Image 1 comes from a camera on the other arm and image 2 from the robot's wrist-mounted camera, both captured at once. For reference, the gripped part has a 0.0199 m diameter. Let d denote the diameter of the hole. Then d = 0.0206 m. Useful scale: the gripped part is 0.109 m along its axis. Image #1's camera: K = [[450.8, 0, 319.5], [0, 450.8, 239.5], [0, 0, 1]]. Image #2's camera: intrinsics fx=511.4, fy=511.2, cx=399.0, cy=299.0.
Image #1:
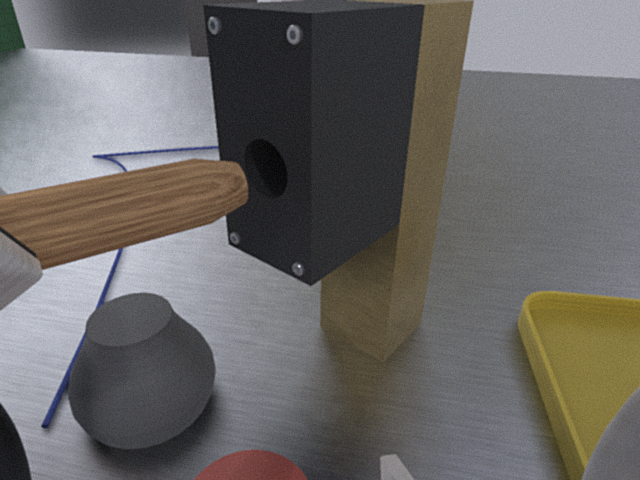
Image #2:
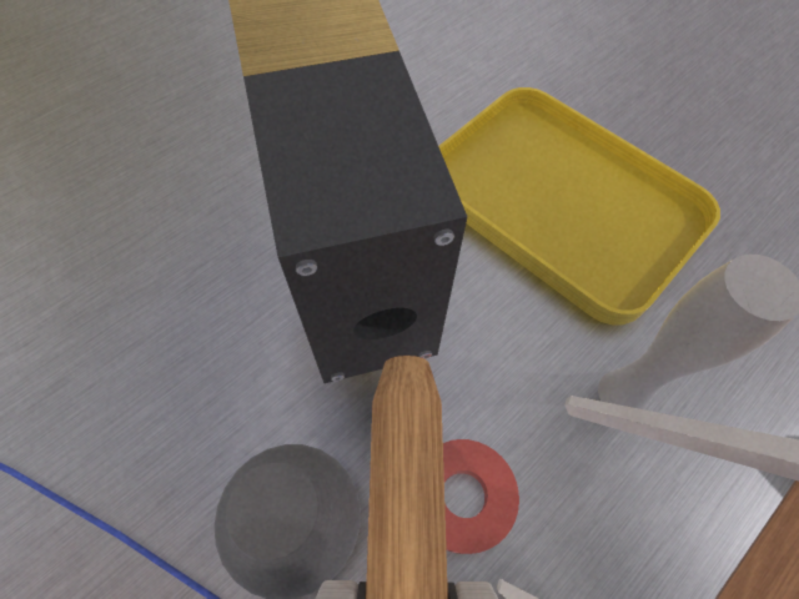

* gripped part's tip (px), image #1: [238, 183]
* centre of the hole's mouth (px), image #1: [265, 169]
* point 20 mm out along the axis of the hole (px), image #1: [218, 187]
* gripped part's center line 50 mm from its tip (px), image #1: [60, 224]
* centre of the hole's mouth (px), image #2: [385, 324]
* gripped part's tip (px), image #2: [407, 364]
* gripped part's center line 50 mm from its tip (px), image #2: [406, 550]
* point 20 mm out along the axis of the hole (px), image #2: [402, 384]
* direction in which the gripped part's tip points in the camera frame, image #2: [0.01, -0.88, 0.47]
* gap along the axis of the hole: 15 mm
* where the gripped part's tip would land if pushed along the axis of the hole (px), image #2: [394, 321]
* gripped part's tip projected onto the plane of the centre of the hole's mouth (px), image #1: [271, 169]

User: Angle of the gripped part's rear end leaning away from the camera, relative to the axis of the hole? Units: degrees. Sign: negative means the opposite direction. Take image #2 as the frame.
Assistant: -2

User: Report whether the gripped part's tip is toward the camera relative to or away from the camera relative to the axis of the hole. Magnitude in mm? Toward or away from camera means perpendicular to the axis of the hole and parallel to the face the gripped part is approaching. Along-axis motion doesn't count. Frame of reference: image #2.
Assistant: 0 mm

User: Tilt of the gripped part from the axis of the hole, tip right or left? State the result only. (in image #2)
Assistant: right

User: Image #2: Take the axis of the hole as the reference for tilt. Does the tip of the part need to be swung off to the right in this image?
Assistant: No.

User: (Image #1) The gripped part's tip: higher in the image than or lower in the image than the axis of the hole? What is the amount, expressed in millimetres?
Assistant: lower, 1 mm

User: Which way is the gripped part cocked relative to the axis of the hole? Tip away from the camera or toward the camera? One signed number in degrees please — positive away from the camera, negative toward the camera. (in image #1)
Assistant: -14

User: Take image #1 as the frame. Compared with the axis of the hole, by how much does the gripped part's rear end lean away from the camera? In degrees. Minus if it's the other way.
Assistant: 14
